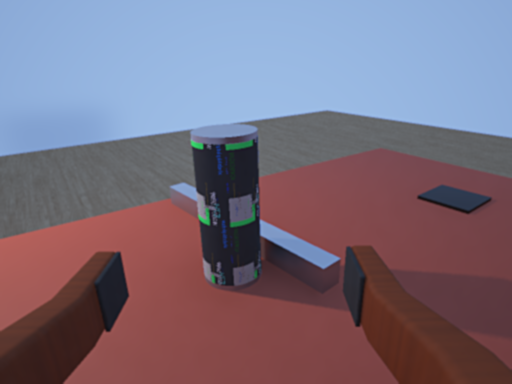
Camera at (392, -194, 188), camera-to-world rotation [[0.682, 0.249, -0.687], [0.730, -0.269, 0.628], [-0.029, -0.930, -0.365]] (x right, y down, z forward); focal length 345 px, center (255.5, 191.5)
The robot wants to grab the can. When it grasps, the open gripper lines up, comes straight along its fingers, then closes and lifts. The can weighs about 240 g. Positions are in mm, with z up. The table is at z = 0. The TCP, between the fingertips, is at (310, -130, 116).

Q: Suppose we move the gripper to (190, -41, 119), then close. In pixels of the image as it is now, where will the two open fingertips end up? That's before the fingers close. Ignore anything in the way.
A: (171, 157) and (275, 154)

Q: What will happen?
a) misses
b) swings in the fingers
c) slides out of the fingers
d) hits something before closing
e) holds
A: c

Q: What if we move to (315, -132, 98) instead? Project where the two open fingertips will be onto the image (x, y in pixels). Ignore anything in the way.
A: (135, 326) and (351, 321)

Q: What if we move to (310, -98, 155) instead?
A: (191, 150) and (400, 144)
